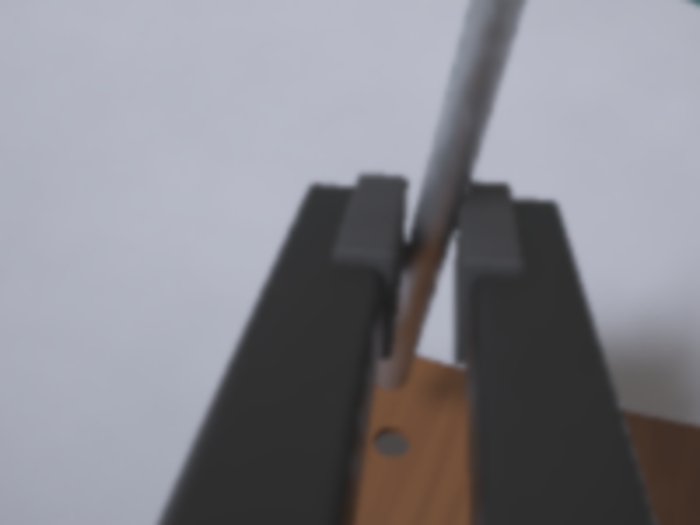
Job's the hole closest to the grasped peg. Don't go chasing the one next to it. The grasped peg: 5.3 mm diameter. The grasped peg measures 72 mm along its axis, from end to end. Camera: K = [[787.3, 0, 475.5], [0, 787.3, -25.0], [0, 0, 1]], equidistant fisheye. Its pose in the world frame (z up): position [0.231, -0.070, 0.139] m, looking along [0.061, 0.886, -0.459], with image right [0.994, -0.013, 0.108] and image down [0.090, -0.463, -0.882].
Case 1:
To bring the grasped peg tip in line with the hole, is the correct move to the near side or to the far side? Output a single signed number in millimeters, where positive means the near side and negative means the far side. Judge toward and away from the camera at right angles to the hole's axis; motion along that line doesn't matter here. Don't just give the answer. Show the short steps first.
Lower end at [390, 377], hole at [391, 441]
Gap along the axis ≈ 11.6 mm
Pushed straight in, it lands at [388, 414]
Its miss has a component of 26.4 px to the far side
Scale that way ≈ 5.22 px/mm
Offset = 26.4 / 5.22 = 5.1 mm
Answer: +5.1
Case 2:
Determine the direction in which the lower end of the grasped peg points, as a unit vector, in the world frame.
[-0.11, 0.03, -0.99]
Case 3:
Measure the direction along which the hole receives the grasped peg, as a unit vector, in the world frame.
[0.00, 0.00, -1.00]
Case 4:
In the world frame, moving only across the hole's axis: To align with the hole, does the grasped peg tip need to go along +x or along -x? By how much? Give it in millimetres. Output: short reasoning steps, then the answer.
Move right ≈ 0.9 mm, along [1.00, 0.01, 0.00]
Move to the far side ≈ -5.1 mm, along [-0.01, 1.00, 0.00]
x: 0.9 × 1.0 + -5.1 × -0.01 = 1.0 mm
Answer: +x, 1.0 mm
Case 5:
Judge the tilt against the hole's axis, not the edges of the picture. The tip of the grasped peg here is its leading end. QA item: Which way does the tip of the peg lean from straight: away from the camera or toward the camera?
The tip leans 2° away from the camera.
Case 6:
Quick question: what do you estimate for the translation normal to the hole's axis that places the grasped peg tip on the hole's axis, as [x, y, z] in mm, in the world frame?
[0.9, -5.1, 0.0]
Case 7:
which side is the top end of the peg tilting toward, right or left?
right
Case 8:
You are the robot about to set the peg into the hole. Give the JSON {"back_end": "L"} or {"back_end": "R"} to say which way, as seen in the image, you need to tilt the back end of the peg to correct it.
{"back_end": "L"}
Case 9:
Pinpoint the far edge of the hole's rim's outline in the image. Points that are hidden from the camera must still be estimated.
[392, 426]
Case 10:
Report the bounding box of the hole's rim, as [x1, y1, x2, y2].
[373, 426, 410, 457]
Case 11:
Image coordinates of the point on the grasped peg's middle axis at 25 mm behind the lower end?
[418, 280]
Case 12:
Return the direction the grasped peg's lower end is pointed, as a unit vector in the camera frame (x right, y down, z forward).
[-0.22, 0.85, 0.48]
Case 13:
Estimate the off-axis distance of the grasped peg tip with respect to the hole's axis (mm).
5.1 mm
